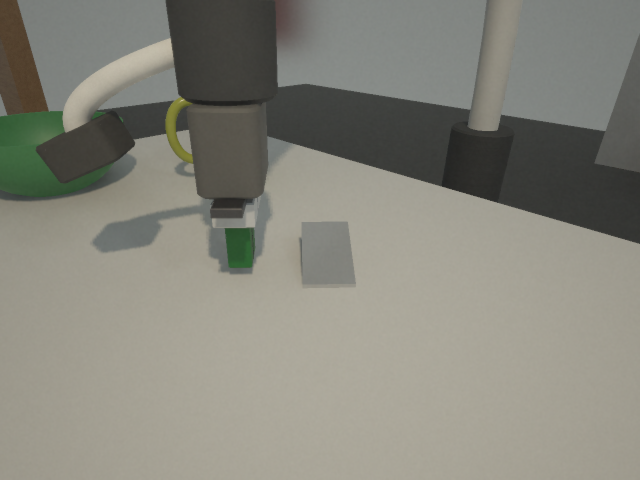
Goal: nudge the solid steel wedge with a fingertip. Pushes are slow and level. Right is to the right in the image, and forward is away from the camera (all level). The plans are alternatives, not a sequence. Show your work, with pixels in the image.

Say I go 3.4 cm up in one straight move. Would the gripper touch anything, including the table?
Path of the gripper's tip: (242, 258) to (239, 215)
Height above the table: 0.9 cm to 4.3 cm
Nothing is in the way.
Answer: No

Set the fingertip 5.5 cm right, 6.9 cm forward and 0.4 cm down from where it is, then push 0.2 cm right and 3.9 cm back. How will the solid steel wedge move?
Center of mass: (325, 251)
Path: (320, 222) to (322, 244)
Looking along the push, its line passes 0.1 cm right of the center of mass.
That leaves almost no lever to turn it.
Answer: It slides along with almost no turn.

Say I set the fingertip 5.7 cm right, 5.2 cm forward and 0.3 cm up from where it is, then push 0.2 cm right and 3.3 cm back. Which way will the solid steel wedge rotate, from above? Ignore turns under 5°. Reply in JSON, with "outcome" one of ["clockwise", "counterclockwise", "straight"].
Center of mass: (325, 251)
Path: (322, 223) to (325, 243)
The line of the push goes through the center of mass.
That leaves almost no lever to turn it.
Answer: {"outcome": "straight"}

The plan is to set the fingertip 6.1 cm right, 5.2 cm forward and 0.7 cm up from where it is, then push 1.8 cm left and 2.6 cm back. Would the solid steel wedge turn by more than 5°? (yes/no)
Center of mass: (325, 251)
Path: (328, 220) to (305, 234)
Looking along the push, its line passes 1.9 cm right of the center of mass.
Pushing on the right turns it counterclockwise.
Answer: yes

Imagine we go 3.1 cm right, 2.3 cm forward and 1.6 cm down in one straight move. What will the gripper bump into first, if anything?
Path of the gripper's tip: (242, 258) to (289, 262)
Height above the table: 0.9 cm to -0.8 cm
After 2.3 cm, a finger hits the table at (259, 260).
Answer: The table
